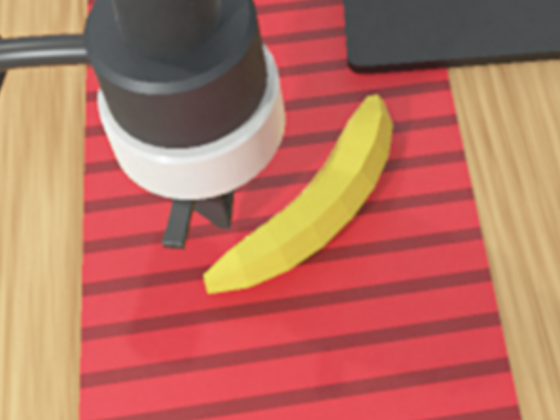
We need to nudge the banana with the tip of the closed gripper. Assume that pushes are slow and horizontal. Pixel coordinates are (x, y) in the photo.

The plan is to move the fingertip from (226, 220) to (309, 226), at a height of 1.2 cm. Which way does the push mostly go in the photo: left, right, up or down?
right

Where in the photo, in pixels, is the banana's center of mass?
(320, 198)

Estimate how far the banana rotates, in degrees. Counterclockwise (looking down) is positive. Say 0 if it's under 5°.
20
